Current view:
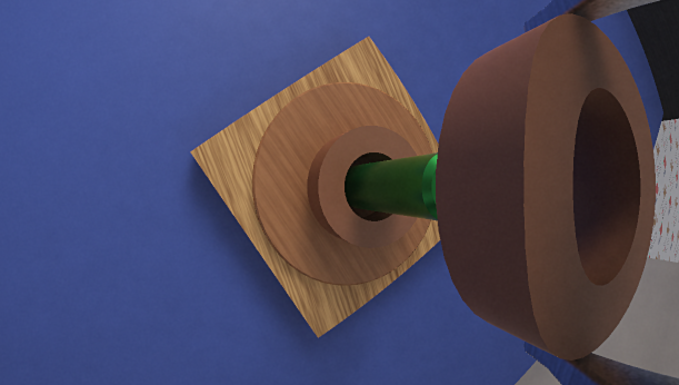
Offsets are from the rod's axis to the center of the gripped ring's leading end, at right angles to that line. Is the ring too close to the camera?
Yes.
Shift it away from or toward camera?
Away
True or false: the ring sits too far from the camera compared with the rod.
False
